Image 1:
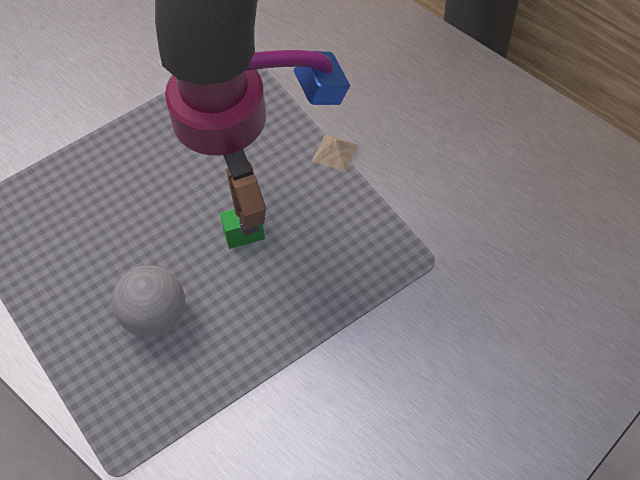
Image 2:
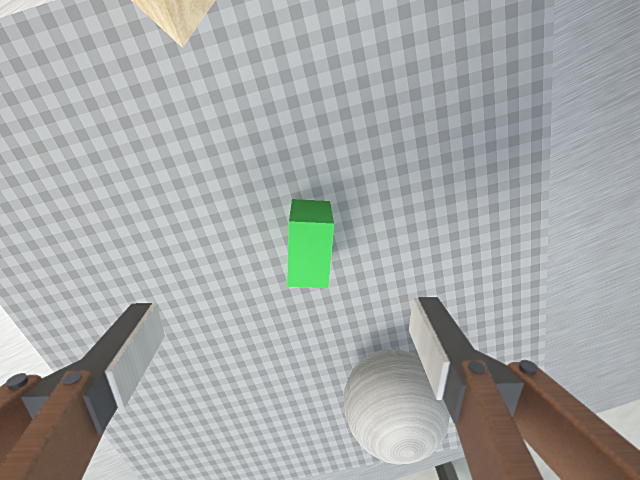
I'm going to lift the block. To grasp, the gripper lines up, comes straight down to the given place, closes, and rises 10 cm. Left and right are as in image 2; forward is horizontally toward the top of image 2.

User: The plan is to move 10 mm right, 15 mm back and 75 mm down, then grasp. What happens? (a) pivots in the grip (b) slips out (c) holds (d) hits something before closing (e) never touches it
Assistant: c
